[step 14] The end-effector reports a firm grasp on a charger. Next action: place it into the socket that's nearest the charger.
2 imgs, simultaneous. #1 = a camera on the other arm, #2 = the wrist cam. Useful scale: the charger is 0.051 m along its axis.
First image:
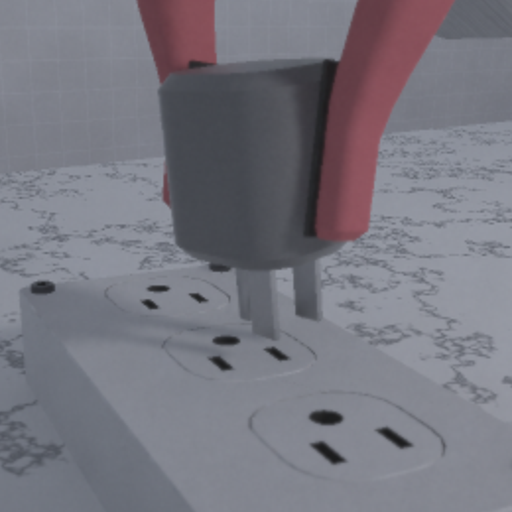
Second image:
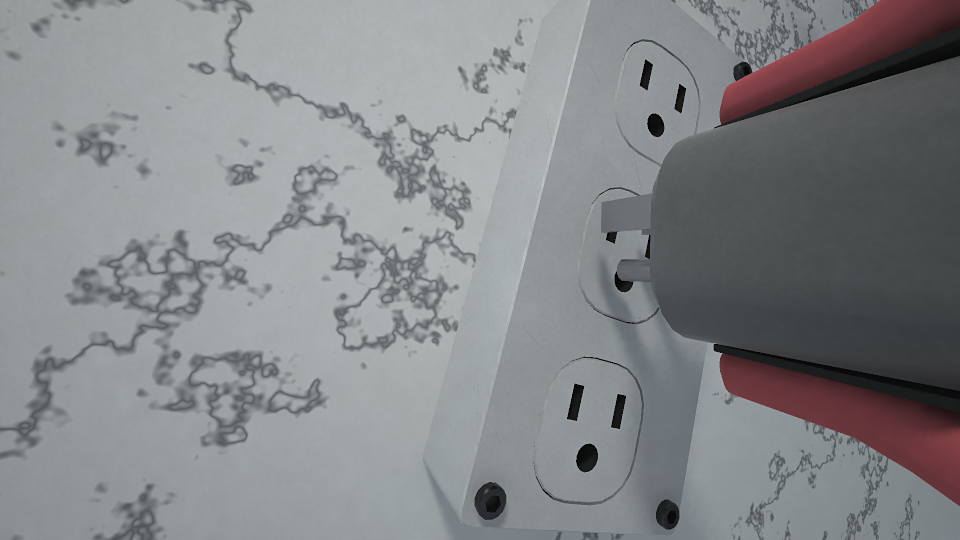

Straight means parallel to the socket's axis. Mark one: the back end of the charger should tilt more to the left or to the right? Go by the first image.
right
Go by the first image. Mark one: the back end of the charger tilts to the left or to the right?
left
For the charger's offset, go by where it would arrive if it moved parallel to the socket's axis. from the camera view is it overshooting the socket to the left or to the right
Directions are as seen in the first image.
to the right
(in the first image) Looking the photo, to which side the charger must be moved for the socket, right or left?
Left
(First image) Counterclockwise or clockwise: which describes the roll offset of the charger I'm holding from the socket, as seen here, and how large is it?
Counterclockwise, 18°.
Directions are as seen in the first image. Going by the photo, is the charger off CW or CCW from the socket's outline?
It's off 18° CCW.
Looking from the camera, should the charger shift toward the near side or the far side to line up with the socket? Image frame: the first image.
Near side
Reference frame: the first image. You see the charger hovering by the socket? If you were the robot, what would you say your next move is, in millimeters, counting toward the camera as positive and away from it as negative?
+3.1 mm
